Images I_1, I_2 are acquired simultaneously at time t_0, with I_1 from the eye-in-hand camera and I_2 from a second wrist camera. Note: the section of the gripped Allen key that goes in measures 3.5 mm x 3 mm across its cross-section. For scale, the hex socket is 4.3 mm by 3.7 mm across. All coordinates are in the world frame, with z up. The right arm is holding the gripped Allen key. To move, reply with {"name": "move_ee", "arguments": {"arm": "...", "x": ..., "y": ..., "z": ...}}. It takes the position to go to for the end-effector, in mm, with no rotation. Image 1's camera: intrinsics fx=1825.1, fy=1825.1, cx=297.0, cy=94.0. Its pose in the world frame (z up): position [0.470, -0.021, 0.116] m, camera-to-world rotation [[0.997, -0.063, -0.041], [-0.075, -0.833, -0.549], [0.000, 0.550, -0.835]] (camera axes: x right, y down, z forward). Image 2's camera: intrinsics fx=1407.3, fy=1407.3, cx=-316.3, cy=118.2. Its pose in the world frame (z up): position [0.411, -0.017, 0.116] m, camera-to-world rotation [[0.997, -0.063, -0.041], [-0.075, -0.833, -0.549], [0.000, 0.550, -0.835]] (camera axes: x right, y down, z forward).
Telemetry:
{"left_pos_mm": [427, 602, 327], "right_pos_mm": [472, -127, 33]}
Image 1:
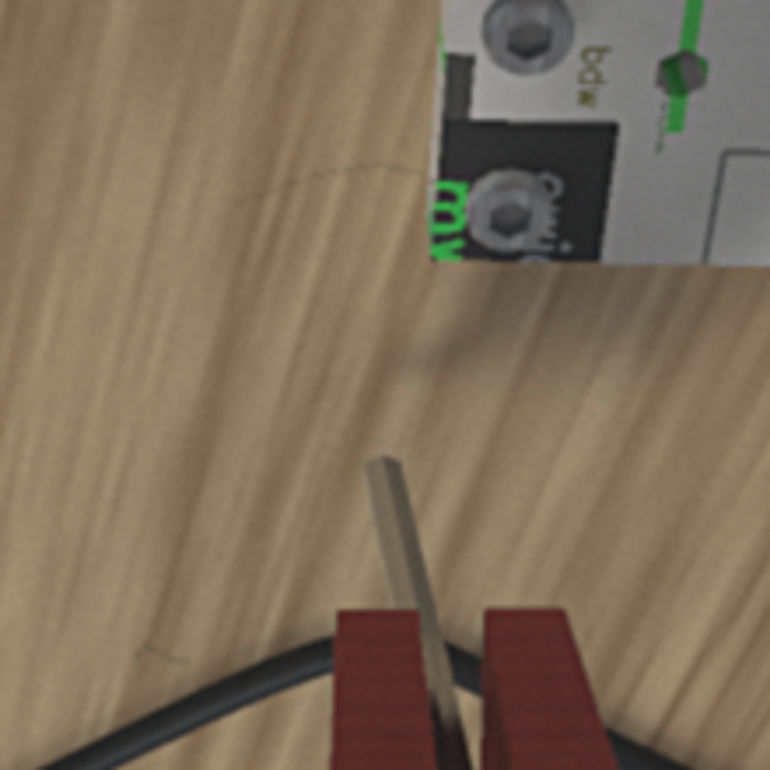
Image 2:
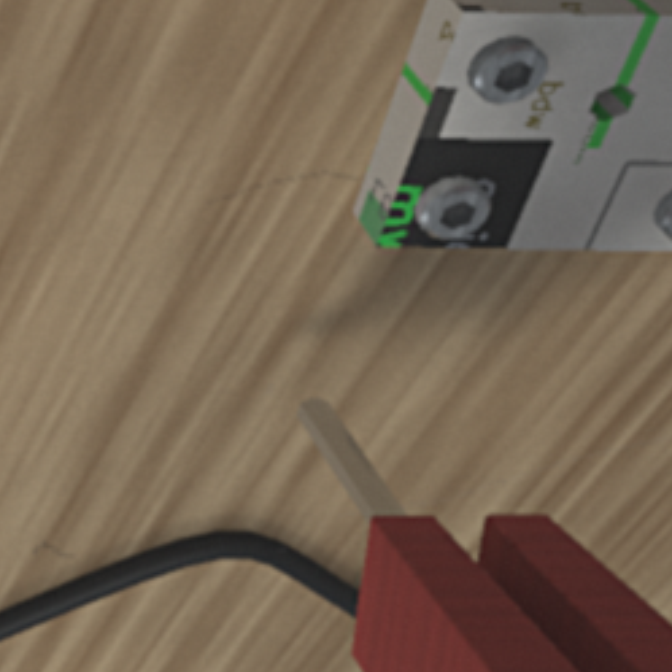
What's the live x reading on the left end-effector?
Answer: 427 mm
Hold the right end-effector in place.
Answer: {"name": "move_ee", "arguments": {"arm": "right", "x": 472, "y": -127, "z": 33}}
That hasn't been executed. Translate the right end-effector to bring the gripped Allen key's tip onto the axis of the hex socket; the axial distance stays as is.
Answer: {"name": "move_ee", "arguments": {"arm": "right", "x": 495, "y": -93, "z": 33}}
